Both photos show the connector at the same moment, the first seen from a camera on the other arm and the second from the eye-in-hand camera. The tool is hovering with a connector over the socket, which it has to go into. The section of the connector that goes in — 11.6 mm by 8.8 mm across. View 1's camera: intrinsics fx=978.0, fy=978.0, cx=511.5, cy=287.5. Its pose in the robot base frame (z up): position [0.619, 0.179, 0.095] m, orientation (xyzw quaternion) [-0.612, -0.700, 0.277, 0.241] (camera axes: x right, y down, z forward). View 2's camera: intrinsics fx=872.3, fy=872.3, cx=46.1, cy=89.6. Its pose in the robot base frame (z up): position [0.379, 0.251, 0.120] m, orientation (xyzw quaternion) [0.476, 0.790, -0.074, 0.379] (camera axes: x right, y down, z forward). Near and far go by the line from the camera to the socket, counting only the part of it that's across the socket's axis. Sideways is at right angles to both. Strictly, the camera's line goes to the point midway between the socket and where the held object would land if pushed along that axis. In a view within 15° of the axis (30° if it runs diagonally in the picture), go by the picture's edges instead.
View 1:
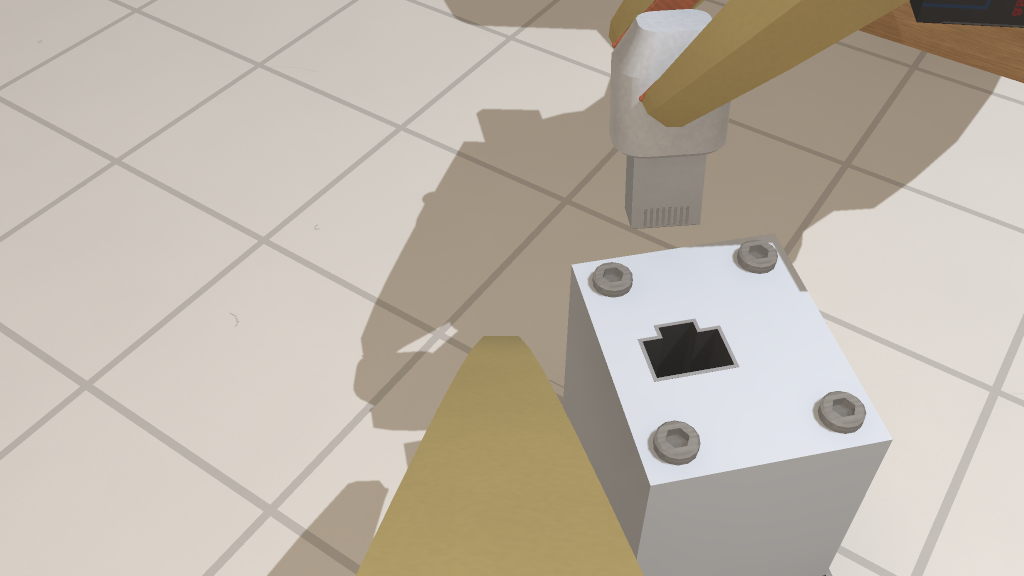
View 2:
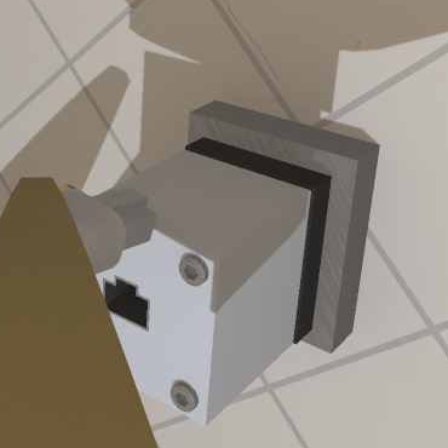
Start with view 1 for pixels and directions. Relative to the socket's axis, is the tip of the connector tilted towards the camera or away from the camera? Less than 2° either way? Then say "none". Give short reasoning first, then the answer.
Tip at [661, 217]
30 mm back along its center line: [672, 49]
If it were straight, that would be at [684, 67]
The difference has a component of 18.2 px away from the camera
At about 3.81 px/mm, that's 18.2 / 3.81 = 4.8 mm
Its back end leans asin(4.8 / 30) = 9° that way, so its tip points towards the camera
Answer: towards
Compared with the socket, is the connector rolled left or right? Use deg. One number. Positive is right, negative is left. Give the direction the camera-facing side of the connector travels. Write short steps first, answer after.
Across its tip, its midline runs from [627, 219] to [695, 214]
Matched to the socket, that would run from [628, 221] to [694, 212]
So it's rolled about 8° left
Answer: -8
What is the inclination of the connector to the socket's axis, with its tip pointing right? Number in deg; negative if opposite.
4
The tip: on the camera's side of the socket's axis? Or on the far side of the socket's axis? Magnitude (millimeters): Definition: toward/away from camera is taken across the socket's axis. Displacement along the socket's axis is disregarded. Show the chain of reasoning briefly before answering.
View 1: tip at [661, 217], socket at [687, 353]
View 2: tip at [133, 214], socket at [125, 304]
Let g be the gap along the axis, d the offset away from view 1's camera, and s the offset to the right in view 1
s ≈ -7.8 mm
In view 1 it looks 21.7 mm out along the axis: 0.65 g + 0.76 d + 0.03 s = 21.7
In view 2 it looks -12.1 mm out along the axis: 0.73 g - 0.65 d - 0.19 s = -12.1
Solving: g = 4.0 mm, d = 25.4 mm
Answer: far side, 25.4 mm
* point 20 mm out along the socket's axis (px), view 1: [706, 261]
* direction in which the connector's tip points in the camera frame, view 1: [0.04, 0.80, 0.60]
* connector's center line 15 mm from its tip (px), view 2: [90, 228]
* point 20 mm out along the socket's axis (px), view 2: [69, 342]
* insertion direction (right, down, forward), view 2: [0.67, -0.24, 0.70]
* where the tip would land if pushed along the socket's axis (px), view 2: [144, 208]
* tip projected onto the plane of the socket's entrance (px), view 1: [659, 234]
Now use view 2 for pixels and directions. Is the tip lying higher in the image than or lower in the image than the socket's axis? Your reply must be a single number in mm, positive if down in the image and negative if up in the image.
-15.7
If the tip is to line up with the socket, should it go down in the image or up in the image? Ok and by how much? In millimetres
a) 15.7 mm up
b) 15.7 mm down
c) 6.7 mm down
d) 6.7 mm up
b
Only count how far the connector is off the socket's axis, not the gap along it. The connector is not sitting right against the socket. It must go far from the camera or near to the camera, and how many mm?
Far from the camera, by 21.3 mm.
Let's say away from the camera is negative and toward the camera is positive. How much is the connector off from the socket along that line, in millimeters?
+21.3 mm
